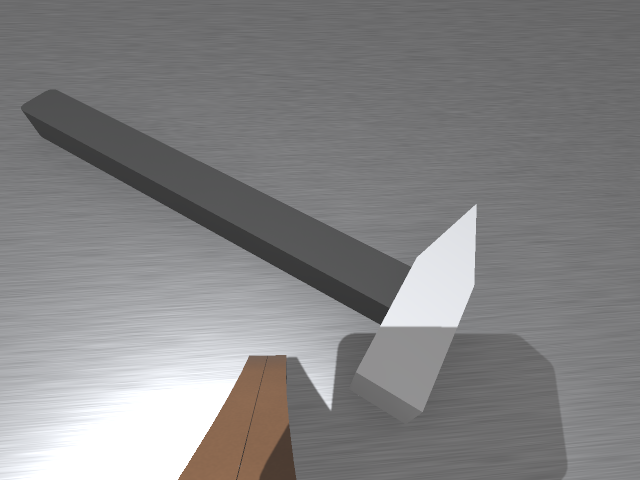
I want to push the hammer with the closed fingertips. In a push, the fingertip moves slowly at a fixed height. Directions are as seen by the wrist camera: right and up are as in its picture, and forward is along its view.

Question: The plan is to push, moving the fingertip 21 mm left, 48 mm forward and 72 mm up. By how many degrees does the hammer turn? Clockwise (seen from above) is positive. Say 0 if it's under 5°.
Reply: 16

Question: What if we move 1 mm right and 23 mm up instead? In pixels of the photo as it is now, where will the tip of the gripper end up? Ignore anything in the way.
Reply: (272, 302)

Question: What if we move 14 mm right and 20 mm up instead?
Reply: (305, 310)

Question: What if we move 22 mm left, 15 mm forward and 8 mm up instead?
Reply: (219, 332)
